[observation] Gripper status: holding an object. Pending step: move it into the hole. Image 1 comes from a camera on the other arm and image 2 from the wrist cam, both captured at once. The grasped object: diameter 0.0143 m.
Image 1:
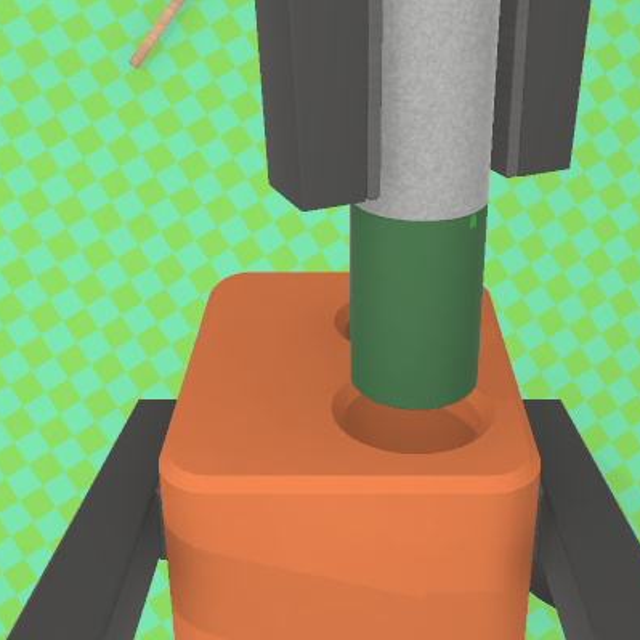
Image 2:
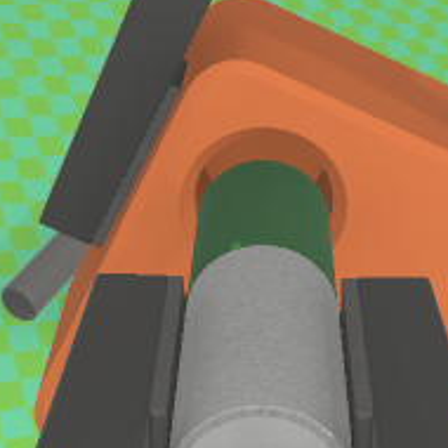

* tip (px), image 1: [413, 378]
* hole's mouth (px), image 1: [412, 407]
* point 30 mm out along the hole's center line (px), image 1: [419, 155]
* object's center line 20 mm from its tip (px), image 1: [418, 212]
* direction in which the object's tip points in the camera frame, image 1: [0.00, 0.92, 0.39]
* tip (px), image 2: [263, 220]
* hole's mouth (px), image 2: [263, 206]
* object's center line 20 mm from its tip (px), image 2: [262, 306]
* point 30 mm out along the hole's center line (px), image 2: [262, 338]
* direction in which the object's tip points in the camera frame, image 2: [0.01, -0.28, 0.96]
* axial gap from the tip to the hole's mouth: 3.8 mm
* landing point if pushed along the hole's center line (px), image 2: [263, 206]
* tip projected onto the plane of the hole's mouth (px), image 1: [412, 407]
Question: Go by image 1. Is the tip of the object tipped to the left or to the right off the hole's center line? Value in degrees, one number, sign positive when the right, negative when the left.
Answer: 0
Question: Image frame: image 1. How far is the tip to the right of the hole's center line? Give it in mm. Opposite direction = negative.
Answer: 0.0
